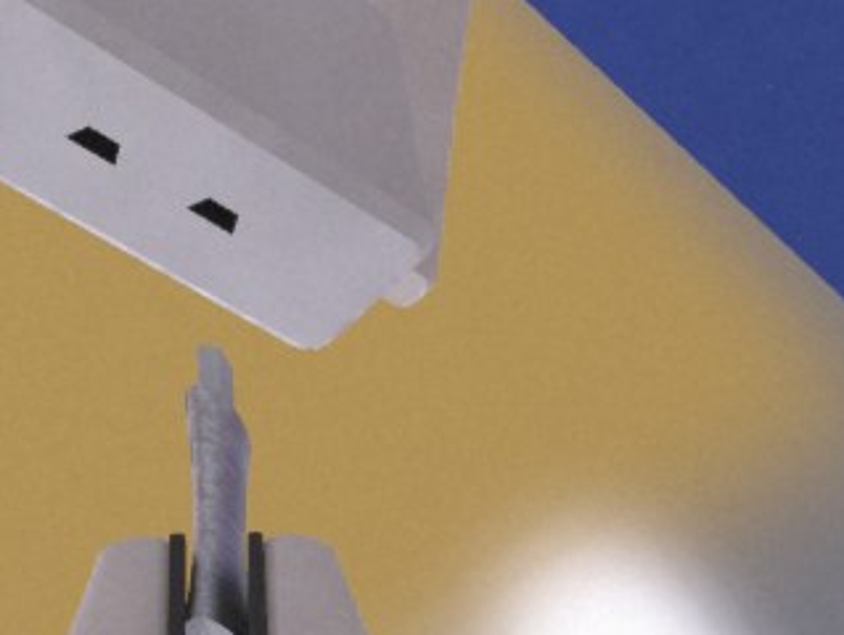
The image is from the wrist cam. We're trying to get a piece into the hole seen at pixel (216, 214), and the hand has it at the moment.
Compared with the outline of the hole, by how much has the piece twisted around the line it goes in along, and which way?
Clockwise, 30°.
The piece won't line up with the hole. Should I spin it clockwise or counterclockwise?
Spin it 30° counterclockwise.
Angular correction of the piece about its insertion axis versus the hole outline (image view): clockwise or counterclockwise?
counterclockwise
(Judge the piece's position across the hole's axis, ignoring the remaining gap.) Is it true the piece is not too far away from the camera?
No
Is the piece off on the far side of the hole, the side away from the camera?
Yes
